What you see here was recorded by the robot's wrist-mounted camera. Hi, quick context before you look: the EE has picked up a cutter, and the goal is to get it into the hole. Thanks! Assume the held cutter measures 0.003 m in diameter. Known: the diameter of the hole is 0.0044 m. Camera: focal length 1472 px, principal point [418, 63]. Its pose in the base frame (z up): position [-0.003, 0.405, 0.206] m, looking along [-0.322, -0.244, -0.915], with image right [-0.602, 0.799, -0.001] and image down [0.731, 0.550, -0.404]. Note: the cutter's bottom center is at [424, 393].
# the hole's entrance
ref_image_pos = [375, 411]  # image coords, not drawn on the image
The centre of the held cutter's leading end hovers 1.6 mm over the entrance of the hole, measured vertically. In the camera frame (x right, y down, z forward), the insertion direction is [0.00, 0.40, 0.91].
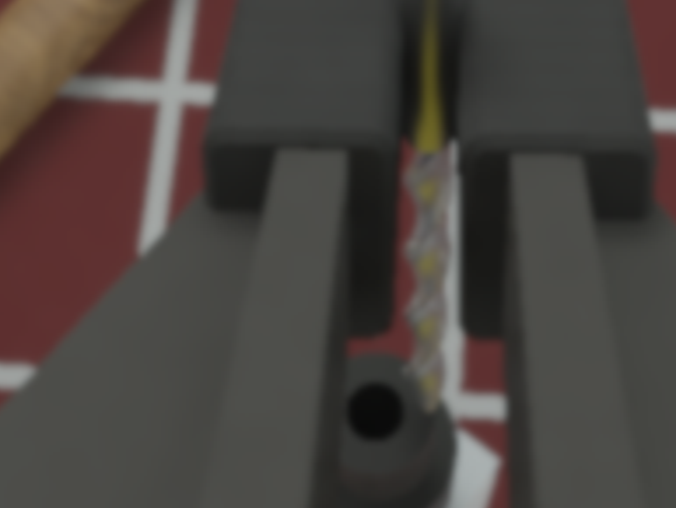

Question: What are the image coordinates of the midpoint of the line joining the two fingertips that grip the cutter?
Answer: [431, 34]

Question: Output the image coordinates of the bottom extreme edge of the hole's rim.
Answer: [374, 442]

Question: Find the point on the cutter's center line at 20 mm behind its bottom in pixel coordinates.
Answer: [427, 235]

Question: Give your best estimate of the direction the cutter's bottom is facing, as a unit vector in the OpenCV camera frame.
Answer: [-0.01, 0.66, 0.75]

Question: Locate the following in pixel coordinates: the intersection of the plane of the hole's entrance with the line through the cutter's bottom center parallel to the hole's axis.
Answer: [424, 397]

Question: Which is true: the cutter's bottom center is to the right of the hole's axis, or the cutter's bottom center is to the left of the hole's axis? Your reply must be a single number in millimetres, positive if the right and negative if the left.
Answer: 4

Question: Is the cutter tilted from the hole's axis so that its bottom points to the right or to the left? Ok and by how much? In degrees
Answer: 0°

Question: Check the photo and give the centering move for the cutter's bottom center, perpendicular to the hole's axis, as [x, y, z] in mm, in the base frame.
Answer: [2.9, -2.3, 0.0]

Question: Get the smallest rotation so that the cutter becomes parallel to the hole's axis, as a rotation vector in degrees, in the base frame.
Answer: [-10, 14, 0]

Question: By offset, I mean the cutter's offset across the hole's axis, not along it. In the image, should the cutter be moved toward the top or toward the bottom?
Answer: Bottom

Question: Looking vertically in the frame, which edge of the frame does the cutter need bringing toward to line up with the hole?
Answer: The bottom edge

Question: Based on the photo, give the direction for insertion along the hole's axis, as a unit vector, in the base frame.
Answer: [0.00, 0.00, -1.00]

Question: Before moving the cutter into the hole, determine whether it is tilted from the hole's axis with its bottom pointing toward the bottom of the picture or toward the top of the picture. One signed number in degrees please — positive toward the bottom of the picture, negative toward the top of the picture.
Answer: 17

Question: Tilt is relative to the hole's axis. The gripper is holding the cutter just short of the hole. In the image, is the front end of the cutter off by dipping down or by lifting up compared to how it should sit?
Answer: down
